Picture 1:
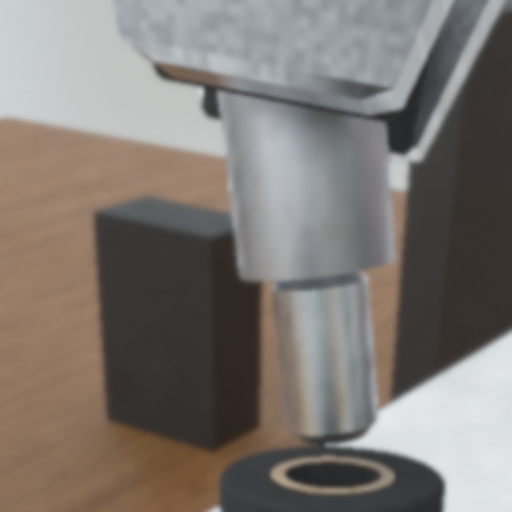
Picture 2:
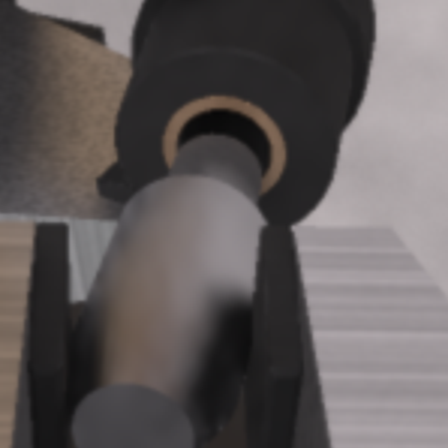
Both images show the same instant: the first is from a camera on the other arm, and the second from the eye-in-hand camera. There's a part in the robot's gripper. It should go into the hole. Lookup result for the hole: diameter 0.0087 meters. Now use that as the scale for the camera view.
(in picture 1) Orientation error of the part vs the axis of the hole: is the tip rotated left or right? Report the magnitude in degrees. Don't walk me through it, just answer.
Right, 7 degrees
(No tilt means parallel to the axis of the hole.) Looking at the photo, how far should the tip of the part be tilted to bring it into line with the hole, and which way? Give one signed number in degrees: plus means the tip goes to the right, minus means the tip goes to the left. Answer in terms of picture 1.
-7°
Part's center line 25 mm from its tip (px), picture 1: (303, 118)
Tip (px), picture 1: (333, 437)
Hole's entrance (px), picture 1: (332, 474)
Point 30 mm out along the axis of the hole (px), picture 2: (163, 364)
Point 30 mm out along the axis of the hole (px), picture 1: (343, 93)
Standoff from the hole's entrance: 3.4 mm
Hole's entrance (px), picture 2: (224, 150)
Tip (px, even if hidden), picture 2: (218, 171)
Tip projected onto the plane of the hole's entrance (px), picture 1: (332, 474)
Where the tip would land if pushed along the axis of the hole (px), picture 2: (224, 150)
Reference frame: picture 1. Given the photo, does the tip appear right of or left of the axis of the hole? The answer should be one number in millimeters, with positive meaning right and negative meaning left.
0.0
